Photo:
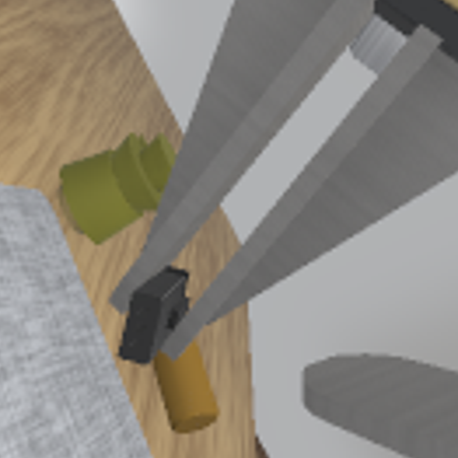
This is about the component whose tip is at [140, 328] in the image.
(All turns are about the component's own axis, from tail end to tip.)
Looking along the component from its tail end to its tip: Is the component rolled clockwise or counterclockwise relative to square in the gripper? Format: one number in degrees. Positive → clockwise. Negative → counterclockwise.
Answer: 25.6
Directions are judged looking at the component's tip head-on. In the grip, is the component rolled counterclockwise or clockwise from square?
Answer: counterclockwise
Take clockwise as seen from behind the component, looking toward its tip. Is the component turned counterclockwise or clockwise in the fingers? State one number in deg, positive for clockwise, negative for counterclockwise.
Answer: 25.6
